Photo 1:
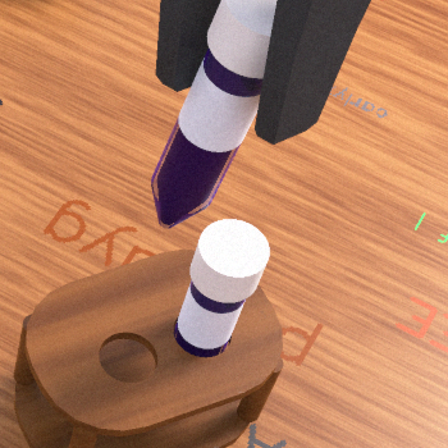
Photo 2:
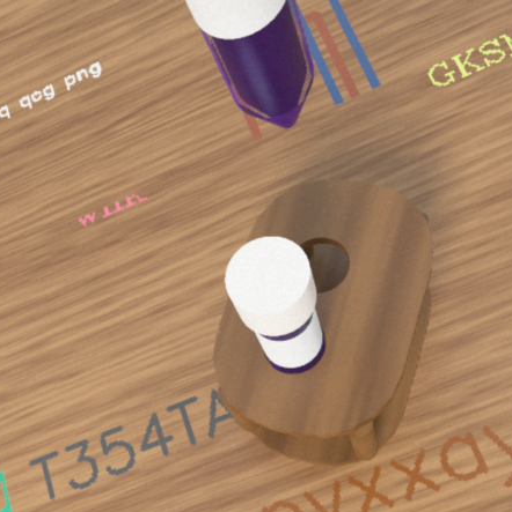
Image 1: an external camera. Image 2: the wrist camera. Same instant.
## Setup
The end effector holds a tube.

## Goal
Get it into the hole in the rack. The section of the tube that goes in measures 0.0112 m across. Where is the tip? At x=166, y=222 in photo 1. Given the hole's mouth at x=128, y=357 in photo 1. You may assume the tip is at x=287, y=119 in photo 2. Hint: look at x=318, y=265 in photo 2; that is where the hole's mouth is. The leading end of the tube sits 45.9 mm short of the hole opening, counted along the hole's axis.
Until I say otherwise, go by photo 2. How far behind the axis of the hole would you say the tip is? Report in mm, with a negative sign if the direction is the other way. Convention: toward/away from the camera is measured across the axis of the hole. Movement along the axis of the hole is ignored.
-0.1
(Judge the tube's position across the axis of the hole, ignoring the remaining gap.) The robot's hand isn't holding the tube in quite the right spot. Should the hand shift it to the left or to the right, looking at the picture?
It should shift it to the left.
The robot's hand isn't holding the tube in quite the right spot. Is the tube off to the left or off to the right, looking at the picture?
It's off to the right.
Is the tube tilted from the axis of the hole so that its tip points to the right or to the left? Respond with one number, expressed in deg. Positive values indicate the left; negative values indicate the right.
-4
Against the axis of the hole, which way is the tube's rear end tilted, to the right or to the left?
Left
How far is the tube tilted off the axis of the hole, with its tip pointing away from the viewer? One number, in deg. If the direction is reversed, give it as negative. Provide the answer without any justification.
5
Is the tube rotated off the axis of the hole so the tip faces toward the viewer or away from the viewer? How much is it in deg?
Away, 5°
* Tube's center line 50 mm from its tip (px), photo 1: x=259, y=24
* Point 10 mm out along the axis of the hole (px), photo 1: x=136, y=331
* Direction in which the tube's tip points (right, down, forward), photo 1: [-0.13, 0.51, 0.85]
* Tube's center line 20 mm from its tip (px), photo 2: x=253, y=30
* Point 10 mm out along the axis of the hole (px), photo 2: x=312, y=240
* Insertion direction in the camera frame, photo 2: [0.26, 0.28, 0.93]
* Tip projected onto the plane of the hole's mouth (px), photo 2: x=322, y=264
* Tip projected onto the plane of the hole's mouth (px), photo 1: x=125, y=354
